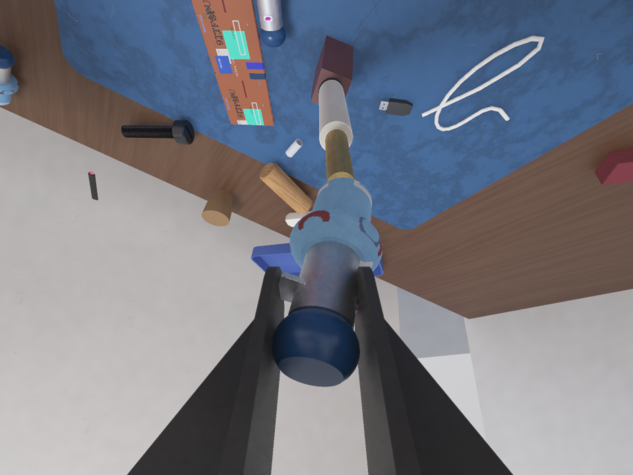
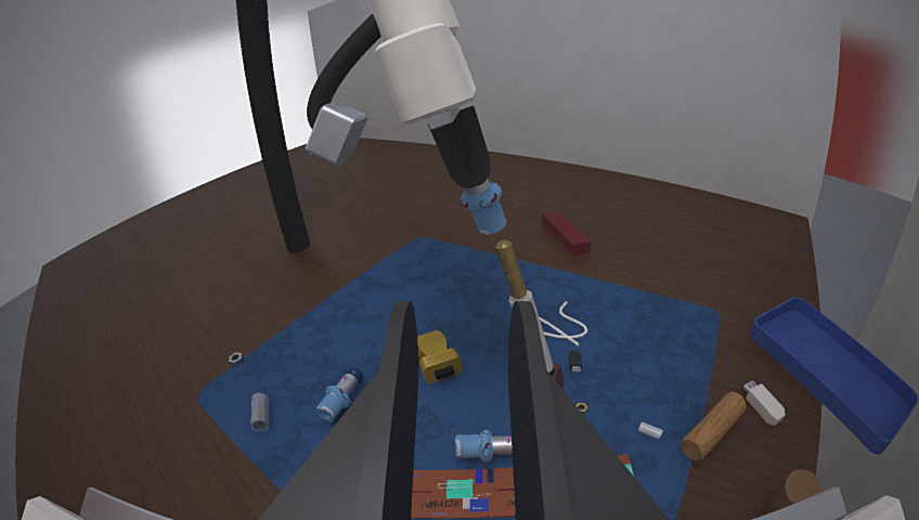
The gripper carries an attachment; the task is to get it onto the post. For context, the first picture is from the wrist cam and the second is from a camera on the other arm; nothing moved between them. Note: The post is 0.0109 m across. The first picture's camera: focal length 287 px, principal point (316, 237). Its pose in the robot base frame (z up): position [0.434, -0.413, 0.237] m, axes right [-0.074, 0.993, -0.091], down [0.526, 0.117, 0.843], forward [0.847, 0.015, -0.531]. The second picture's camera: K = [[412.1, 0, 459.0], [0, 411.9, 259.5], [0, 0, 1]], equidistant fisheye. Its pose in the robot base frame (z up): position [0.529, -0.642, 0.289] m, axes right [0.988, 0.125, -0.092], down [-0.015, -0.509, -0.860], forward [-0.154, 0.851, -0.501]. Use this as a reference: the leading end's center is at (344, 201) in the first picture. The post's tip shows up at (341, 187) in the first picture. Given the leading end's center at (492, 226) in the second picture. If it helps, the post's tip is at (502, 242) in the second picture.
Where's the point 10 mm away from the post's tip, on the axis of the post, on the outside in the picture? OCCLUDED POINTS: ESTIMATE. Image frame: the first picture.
(342, 202)
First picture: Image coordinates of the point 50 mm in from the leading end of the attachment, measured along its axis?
(318, 333)
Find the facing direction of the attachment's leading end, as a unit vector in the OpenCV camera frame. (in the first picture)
[0.18, -0.67, 0.72]
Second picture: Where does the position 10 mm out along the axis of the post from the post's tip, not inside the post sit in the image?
(497, 228)
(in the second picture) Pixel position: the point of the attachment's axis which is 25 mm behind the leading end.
(480, 193)
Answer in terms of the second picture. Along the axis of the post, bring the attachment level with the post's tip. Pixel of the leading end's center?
(498, 243)
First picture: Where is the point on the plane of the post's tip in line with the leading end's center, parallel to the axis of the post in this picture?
(342, 181)
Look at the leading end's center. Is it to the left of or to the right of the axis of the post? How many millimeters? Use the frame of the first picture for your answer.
right, 0.5 mm
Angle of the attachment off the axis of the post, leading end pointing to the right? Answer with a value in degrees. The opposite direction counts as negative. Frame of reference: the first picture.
10
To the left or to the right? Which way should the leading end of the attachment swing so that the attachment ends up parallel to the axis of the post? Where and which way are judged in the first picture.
left
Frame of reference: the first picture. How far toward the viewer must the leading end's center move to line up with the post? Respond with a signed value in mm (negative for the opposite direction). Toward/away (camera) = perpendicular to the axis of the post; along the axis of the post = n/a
-2.6
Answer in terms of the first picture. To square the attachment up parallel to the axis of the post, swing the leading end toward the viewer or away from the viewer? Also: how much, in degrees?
toward, 2°
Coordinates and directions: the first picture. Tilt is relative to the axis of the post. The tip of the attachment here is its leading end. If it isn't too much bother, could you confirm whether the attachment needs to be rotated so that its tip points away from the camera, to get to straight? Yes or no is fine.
No
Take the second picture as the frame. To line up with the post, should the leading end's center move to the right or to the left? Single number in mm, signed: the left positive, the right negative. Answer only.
-2.6
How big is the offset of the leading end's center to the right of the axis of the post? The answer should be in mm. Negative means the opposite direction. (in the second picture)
-2.6
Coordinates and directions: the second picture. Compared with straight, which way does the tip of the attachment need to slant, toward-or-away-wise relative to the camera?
Toward the camera
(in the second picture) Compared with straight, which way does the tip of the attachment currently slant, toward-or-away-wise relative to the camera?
Away from the camera
